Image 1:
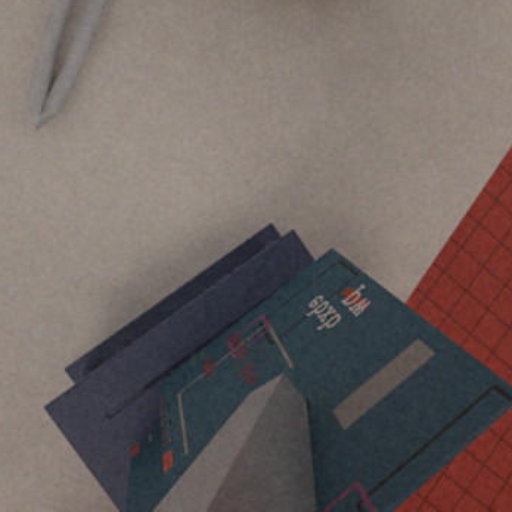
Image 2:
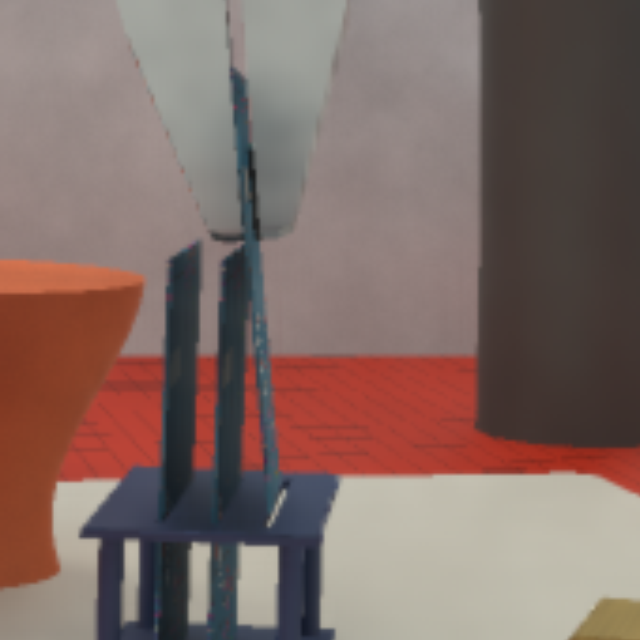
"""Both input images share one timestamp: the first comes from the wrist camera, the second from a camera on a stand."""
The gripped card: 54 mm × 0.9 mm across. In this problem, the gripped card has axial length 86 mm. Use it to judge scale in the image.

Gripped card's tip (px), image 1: [248, 315]
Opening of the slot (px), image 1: [201, 347]
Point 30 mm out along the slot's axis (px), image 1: [210, 382]
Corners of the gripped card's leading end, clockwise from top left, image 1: [163, 380], [327, 250], [329, 253], [165, 383]
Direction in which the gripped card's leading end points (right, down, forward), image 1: [-0.24, -0.09, 0.97]
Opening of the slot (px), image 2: [277, 501]
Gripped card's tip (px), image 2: [274, 498]
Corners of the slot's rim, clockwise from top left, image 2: [284, 479], [291, 480], [271, 525], [262, 525]
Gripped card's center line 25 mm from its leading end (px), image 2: [263, 373]
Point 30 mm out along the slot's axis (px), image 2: [283, 356]
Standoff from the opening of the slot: 3 mm
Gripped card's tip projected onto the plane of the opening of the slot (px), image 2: [273, 513]
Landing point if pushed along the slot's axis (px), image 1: [246, 313]

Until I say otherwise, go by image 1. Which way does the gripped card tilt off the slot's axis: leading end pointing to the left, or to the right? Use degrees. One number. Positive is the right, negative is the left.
-1.7

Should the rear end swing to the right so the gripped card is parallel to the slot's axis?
No

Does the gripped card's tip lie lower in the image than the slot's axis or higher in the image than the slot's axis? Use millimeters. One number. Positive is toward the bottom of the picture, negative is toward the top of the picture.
-8

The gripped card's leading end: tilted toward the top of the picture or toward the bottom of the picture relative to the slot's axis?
Up

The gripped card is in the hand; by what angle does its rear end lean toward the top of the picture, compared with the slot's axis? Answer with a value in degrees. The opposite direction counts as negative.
-7.7

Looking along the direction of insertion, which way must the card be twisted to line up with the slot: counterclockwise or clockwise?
clockwise

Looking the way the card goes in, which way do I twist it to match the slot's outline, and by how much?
Clockwise, 3.0°

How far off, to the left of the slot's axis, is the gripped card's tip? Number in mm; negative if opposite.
-11

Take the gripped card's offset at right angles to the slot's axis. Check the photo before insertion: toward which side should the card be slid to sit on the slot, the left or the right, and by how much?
The left, 11 mm

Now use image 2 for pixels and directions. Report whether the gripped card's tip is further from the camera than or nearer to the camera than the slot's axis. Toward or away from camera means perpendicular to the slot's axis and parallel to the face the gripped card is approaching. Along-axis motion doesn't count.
Nearer

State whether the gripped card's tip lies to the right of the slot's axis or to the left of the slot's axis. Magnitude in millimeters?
1 mm left

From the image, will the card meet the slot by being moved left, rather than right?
No

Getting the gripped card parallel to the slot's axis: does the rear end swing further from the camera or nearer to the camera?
Nearer

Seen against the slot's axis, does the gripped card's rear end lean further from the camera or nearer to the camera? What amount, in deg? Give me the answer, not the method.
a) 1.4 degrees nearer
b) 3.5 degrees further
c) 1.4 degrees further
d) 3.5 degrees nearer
b
